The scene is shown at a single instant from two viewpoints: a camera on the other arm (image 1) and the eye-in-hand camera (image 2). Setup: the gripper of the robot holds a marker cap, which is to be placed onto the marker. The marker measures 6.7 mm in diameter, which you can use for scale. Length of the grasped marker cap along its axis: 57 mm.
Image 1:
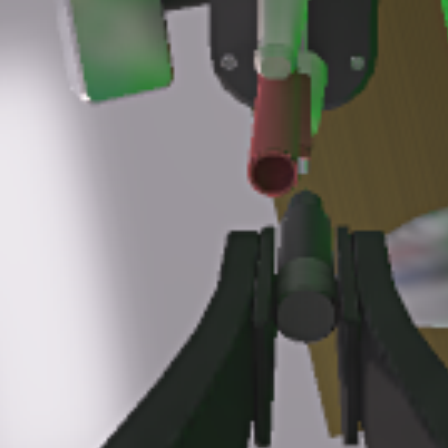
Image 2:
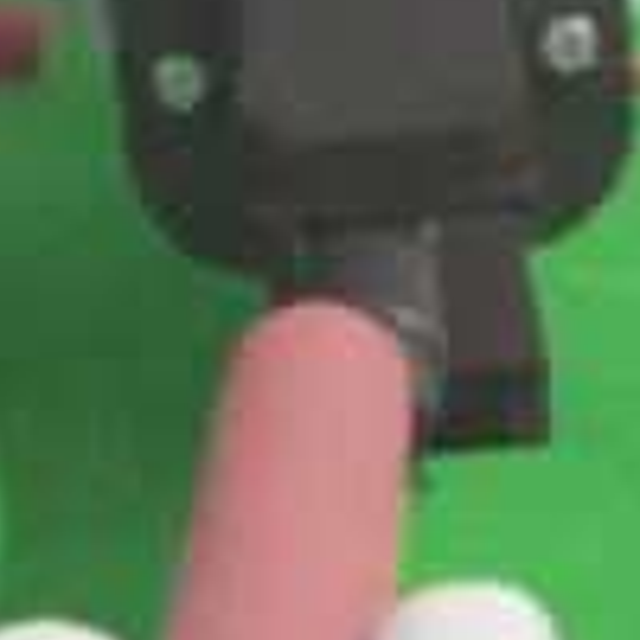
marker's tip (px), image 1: [305, 194]
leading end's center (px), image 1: [273, 173]
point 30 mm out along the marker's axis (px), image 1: [305, 140]
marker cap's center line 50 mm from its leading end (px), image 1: [279, 83]
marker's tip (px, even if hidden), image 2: [381, 467]
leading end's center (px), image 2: [318, 391]
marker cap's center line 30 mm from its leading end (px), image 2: [281, 630]
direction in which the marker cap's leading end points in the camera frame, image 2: [0.05, -0.45, 0.89]
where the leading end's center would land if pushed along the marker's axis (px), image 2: [318, 370]
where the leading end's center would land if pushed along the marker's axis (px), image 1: [272, 180]
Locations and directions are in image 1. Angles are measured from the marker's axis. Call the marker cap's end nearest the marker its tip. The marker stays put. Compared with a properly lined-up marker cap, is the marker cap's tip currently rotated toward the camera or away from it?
The tip is rotated 4° away from the camera.
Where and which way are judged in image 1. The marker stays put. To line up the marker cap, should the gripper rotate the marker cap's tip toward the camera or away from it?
Rotate the tip 4° toward the camera.
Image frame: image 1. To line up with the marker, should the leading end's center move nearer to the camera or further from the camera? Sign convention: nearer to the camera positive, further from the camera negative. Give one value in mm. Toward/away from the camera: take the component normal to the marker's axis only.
-2.6
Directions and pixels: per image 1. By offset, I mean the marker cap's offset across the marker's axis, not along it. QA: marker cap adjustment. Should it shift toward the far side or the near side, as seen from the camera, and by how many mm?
Far side, 2.6 mm
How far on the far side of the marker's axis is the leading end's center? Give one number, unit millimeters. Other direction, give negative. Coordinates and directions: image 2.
-5.7
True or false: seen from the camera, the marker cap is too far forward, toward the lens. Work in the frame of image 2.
True
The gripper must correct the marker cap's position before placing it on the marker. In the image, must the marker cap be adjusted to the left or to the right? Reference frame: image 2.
To the right
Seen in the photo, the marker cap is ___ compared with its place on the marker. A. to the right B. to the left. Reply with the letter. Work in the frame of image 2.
B
